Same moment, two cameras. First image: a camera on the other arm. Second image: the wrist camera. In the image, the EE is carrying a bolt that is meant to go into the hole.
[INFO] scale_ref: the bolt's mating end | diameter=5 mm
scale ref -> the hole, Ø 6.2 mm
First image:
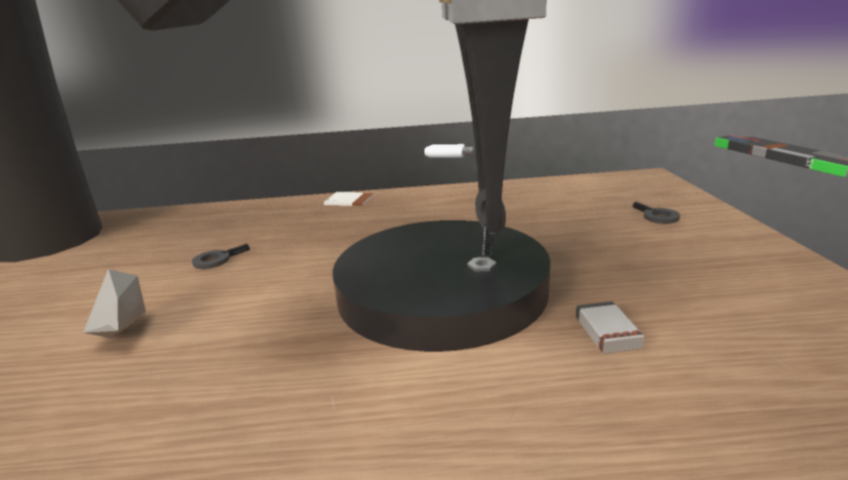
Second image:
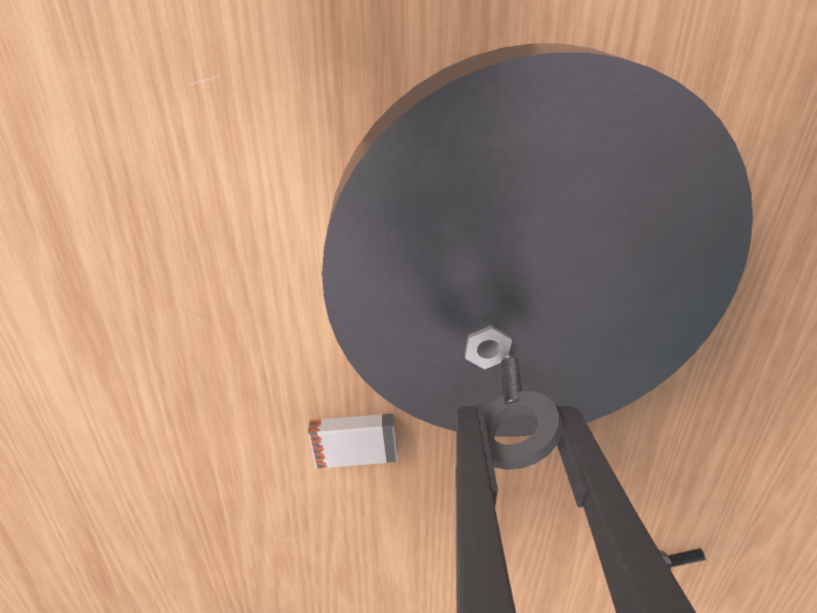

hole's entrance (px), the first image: (481, 262)
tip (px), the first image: (487, 254)
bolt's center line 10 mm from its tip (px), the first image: (488, 236)
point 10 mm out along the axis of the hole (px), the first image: (481, 243)
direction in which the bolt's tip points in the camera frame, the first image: [0.00, 0.83, 0.55]
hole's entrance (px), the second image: (488, 349)
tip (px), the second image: (510, 362)
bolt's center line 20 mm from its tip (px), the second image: (515, 417)
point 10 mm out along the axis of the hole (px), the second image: (495, 373)
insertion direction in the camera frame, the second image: [-0.04, -0.52, 0.86]
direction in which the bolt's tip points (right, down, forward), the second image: [0.11, -0.56, 0.82]
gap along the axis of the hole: 1.3 mm
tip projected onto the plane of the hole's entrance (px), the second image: (509, 359)
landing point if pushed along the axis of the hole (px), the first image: (487, 256)

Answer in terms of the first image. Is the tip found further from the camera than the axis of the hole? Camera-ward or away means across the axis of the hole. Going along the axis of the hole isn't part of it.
yes

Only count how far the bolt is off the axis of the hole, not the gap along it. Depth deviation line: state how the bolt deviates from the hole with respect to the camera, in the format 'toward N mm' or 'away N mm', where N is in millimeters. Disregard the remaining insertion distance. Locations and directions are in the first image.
away 6.3 mm

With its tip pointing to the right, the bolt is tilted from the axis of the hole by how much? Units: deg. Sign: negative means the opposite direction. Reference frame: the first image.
-4

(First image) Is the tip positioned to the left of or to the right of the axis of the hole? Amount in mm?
2.6 mm right

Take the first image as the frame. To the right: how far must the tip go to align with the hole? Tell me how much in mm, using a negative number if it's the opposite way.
-2.6

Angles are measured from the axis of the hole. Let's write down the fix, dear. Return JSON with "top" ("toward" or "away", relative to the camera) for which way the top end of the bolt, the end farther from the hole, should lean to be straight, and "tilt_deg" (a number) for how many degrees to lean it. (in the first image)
{"top": "away", "tilt_deg": 8}

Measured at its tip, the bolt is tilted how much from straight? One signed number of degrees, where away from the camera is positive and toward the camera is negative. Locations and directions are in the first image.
+8°
